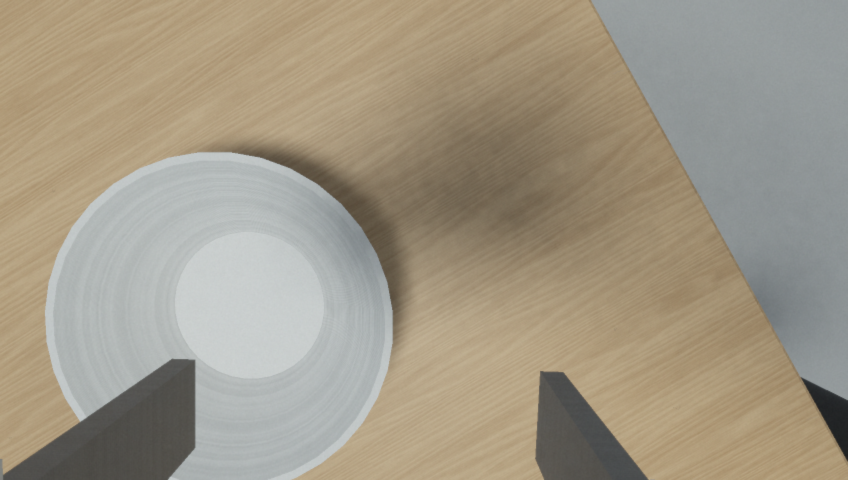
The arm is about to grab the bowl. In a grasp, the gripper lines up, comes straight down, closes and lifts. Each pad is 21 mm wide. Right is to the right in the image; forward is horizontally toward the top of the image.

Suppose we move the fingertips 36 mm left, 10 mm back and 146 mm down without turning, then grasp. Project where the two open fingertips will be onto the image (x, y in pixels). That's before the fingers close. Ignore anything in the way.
(235, 313) and (401, 318)

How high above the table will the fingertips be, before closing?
30 mm

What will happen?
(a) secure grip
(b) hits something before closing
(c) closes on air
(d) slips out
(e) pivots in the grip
e

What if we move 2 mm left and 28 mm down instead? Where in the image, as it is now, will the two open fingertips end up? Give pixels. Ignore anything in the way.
(225, 367) and (509, 376)
